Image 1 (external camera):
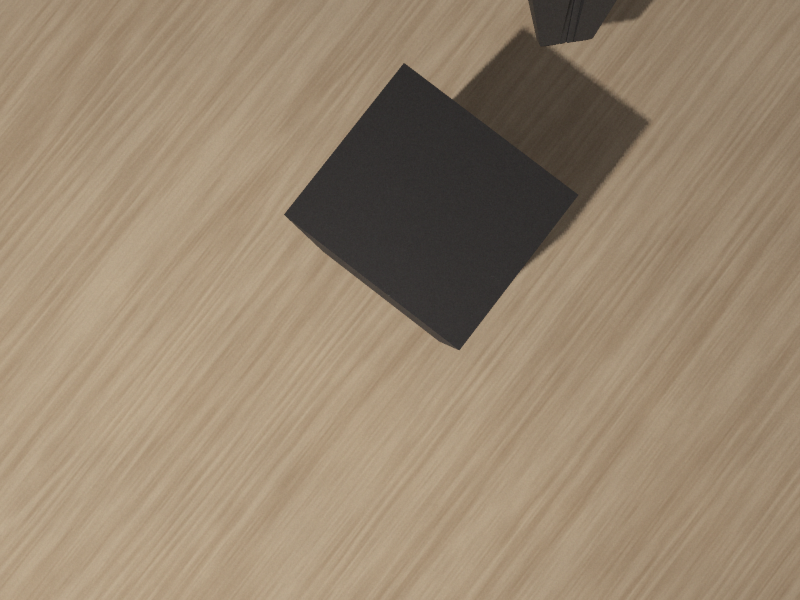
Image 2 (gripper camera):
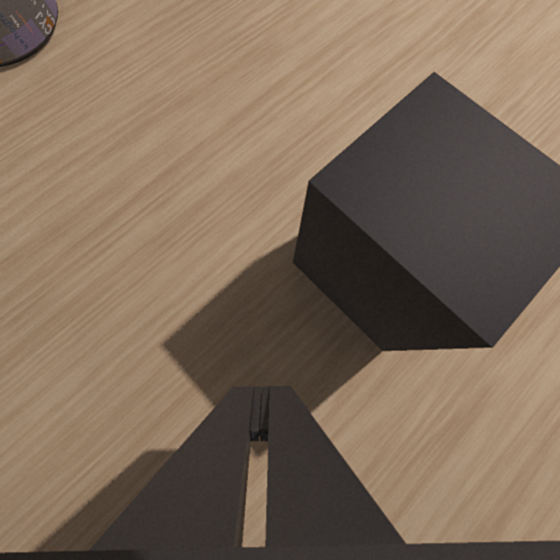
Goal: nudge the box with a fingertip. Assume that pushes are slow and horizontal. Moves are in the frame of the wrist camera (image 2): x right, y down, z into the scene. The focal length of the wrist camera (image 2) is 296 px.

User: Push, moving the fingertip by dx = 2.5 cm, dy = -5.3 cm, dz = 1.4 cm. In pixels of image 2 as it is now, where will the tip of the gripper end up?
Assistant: (337, 225)

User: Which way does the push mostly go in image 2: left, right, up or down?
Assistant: up

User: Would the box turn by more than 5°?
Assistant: Yes
